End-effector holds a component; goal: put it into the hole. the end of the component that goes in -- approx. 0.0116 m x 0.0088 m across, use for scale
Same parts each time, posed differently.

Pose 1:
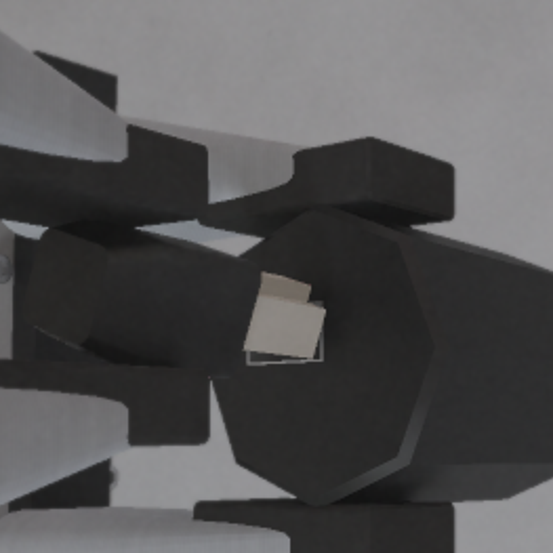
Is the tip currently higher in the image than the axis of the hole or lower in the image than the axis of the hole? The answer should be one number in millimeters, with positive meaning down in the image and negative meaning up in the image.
-1.5

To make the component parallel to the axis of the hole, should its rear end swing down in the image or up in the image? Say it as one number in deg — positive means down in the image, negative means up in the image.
+1

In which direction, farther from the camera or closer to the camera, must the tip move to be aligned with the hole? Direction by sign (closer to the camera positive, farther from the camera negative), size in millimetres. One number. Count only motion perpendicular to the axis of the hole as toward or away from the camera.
-2.4

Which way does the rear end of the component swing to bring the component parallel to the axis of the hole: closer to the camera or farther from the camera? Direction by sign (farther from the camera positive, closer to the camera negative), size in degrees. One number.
+1

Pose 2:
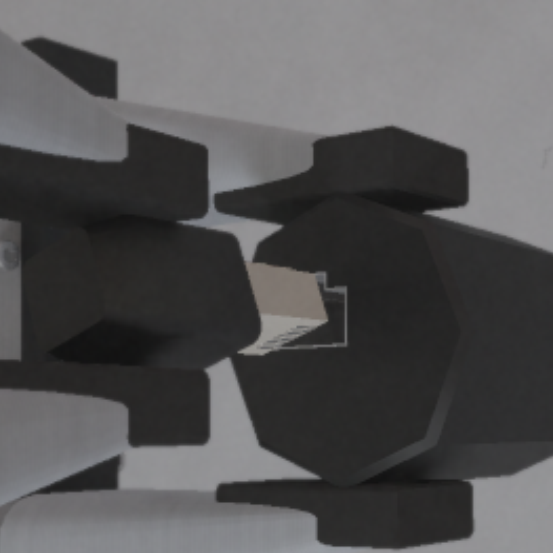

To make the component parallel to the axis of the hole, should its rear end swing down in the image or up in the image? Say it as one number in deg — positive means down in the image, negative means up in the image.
0

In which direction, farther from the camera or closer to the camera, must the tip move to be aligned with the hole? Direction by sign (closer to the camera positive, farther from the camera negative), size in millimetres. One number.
-2.4

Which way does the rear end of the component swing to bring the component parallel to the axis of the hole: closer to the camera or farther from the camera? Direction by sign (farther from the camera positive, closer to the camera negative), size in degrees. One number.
-3

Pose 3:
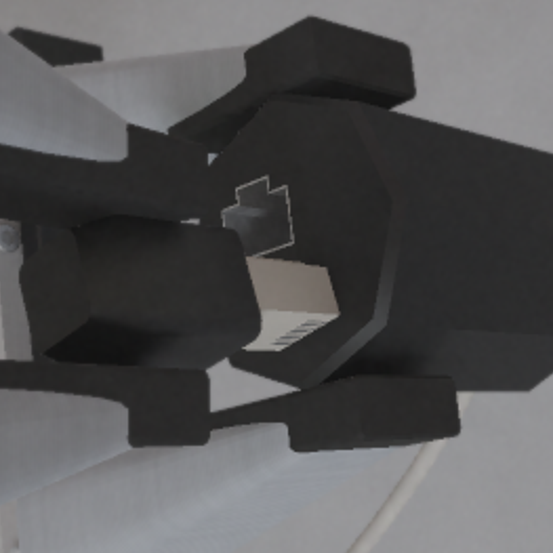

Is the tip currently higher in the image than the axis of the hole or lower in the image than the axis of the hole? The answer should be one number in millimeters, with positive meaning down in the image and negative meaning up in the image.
+10.2

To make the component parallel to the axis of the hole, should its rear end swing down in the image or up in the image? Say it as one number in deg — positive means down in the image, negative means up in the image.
0

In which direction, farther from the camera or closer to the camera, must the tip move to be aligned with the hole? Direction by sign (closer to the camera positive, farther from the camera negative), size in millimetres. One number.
-10.5

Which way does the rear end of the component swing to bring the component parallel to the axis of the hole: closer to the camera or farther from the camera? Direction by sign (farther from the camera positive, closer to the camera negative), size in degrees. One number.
0

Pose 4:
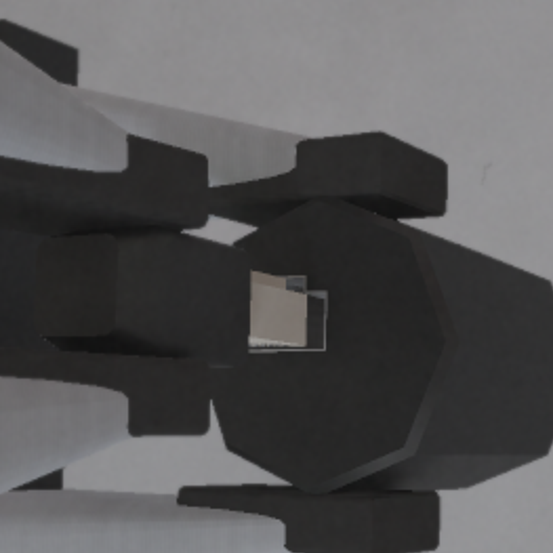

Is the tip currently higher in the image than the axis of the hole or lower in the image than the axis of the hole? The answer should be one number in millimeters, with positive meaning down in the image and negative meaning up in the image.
+0.3

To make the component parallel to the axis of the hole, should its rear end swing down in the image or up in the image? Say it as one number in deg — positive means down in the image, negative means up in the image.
0

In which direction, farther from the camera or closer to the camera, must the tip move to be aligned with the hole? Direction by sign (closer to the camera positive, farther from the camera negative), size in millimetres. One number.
+0.1

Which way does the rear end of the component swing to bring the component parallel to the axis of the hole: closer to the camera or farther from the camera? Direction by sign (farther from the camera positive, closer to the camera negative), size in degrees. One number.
0

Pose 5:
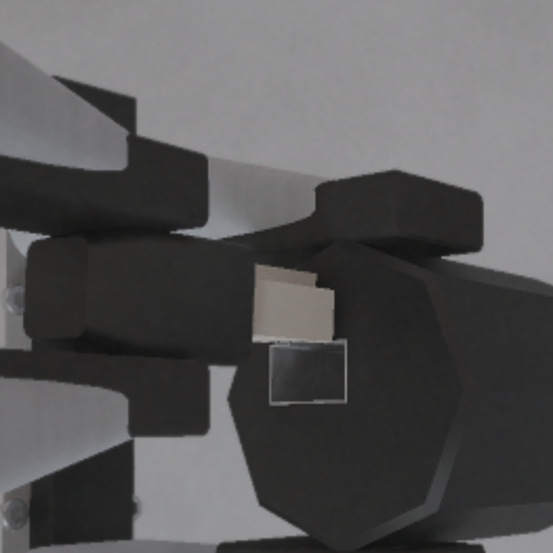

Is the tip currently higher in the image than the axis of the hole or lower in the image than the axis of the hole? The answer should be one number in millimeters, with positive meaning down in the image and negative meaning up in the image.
-7.1

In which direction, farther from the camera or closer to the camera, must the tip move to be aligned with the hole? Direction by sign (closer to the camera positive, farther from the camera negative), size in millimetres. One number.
+1.4

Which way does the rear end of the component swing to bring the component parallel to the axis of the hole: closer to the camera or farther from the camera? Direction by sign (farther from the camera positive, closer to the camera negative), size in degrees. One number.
-4

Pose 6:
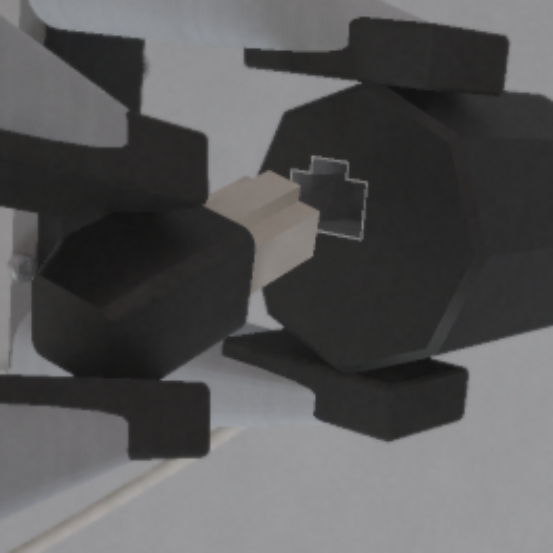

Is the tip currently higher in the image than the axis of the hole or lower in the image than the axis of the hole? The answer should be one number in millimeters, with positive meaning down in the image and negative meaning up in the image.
+1.1

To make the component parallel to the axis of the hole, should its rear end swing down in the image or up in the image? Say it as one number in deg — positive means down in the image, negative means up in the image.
-17

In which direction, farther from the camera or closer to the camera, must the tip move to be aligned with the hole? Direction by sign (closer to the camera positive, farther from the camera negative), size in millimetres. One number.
-1.1

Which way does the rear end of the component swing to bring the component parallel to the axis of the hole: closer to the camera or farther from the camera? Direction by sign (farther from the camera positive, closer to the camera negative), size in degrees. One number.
-2

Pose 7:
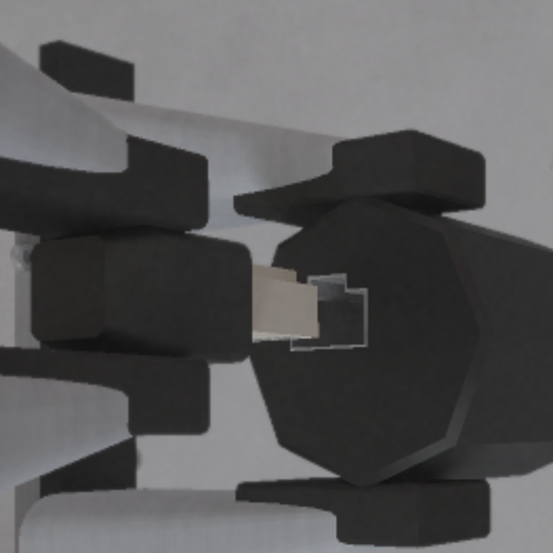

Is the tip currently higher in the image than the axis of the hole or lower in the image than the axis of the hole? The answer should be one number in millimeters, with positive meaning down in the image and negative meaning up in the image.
0.0

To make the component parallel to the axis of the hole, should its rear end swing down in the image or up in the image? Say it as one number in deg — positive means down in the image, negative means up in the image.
0

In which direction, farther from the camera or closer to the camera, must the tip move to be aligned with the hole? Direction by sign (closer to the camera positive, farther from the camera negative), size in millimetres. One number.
0.0

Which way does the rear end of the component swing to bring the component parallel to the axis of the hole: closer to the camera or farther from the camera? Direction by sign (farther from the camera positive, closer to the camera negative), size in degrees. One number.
0

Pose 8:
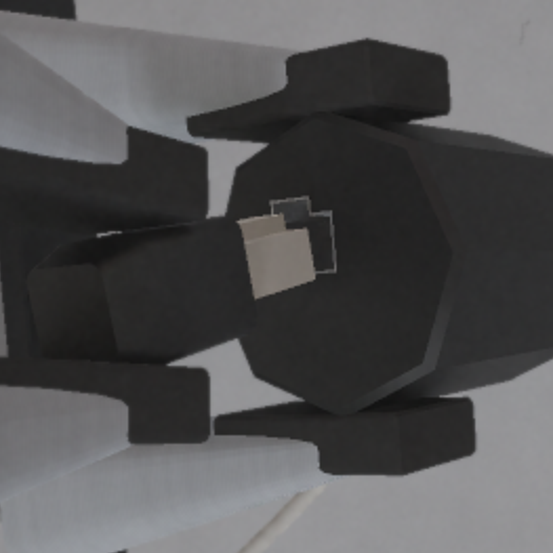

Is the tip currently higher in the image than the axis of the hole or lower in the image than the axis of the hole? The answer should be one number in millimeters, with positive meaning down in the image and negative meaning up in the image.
+1.5

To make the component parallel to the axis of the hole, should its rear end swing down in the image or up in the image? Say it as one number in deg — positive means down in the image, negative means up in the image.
-9

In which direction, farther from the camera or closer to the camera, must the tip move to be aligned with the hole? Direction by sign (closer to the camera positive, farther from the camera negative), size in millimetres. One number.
+0.5

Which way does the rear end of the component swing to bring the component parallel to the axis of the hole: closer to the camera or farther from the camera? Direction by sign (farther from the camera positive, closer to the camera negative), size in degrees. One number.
+1
